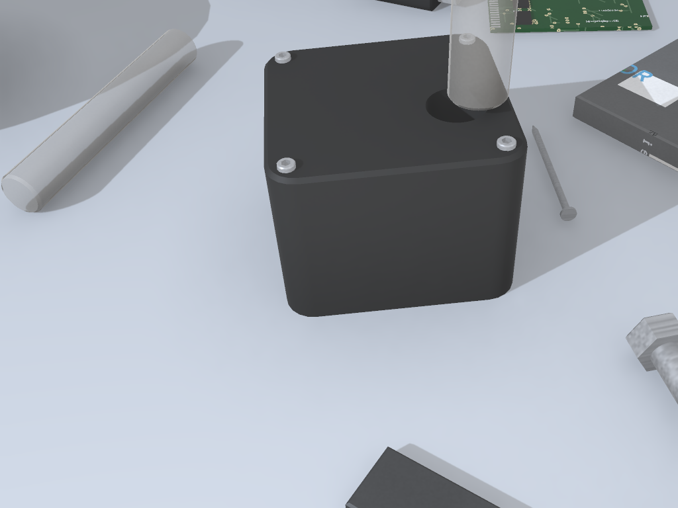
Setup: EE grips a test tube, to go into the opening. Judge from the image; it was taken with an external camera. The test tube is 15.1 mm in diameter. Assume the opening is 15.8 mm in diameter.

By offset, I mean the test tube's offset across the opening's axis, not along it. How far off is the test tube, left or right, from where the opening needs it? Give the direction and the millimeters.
5.1 mm right
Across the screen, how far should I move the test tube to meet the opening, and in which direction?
5.1 mm to the left
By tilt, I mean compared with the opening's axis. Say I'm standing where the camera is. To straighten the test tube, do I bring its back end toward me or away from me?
Toward
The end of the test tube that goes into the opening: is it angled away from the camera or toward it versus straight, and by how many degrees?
Toward the camera, 3°
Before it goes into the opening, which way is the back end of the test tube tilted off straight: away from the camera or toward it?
The back end is tilted 3° away from the camera.
